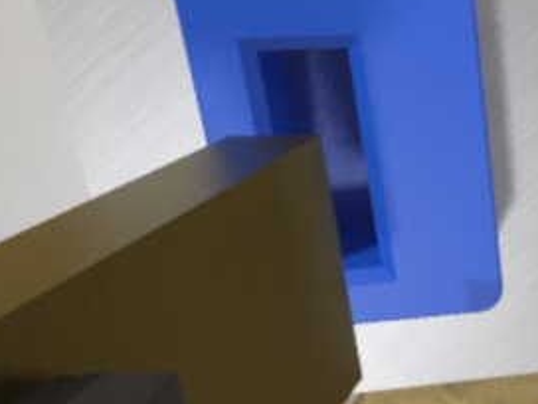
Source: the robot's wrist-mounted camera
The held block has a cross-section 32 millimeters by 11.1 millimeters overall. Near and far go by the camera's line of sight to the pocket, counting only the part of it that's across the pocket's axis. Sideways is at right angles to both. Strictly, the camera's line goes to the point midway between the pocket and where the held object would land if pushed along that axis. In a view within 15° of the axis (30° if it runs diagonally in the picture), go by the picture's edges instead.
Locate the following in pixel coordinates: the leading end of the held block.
[300, 262]
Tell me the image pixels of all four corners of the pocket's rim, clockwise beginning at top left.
[254, 53], [347, 49], [381, 271], [299, 278]
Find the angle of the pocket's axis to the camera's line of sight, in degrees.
15°
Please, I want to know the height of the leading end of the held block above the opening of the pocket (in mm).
25.2 mm
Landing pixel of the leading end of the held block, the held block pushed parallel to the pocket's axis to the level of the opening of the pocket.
[315, 205]
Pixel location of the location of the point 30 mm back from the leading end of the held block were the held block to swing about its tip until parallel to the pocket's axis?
[272, 362]
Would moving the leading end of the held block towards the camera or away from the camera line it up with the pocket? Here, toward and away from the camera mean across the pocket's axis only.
Towards
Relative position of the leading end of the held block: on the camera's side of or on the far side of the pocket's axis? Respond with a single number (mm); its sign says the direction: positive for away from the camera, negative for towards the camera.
5.6
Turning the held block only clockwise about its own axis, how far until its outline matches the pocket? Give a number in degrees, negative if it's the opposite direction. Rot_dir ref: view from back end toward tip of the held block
1
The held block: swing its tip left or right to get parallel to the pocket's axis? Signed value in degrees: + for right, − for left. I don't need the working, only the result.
-15
